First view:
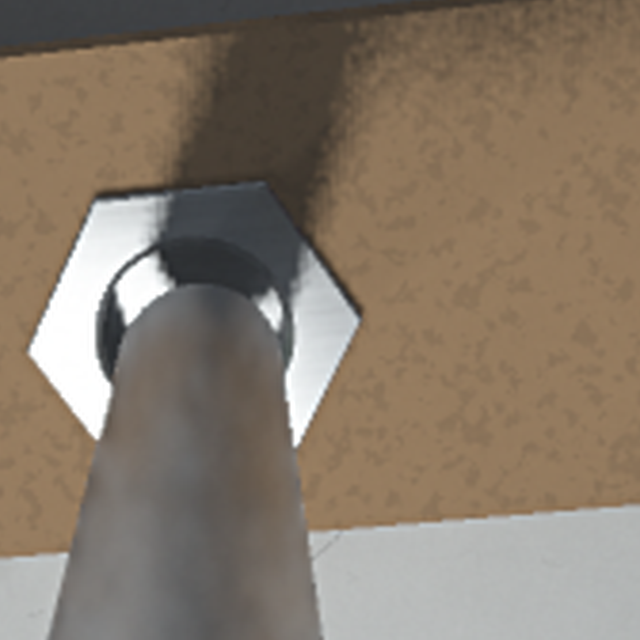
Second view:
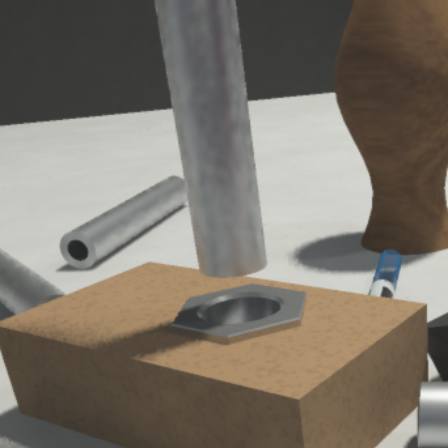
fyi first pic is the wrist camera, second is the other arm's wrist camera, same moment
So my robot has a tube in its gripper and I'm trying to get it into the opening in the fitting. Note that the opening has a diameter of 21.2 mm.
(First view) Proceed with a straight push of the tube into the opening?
Yes. It's lined up and straight, so guide it straight in.
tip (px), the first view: (200, 363)
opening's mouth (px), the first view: (193, 336)
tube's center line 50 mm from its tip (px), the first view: (192, 527)
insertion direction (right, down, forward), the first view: [0.05, -0.32, 0.95]
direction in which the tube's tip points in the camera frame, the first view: [0.05, -0.32, 0.95]
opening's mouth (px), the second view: (240, 307)
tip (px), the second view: (233, 266)
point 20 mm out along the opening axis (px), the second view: (230, 234)
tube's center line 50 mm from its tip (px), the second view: (203, 58)
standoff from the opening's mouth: 11.1 mm
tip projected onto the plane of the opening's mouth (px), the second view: (239, 306)
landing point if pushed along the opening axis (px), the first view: (201, 339)
